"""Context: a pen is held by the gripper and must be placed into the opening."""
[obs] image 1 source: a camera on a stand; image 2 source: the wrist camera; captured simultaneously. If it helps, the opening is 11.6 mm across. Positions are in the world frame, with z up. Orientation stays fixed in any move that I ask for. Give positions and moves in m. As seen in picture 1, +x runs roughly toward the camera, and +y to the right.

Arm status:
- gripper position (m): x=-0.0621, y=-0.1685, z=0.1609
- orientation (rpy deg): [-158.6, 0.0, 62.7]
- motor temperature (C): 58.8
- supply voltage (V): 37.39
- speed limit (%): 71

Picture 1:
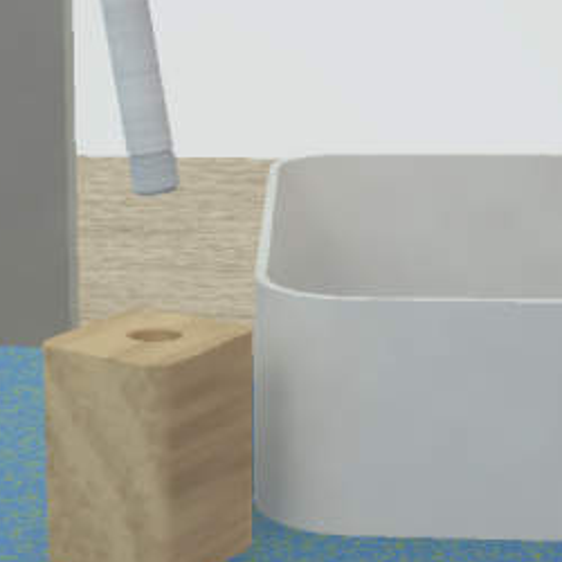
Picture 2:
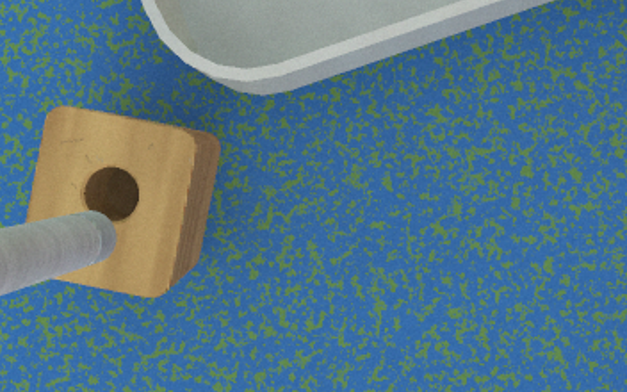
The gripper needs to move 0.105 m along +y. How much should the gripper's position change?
x=0.0000, y=0.1050, z=0.0000
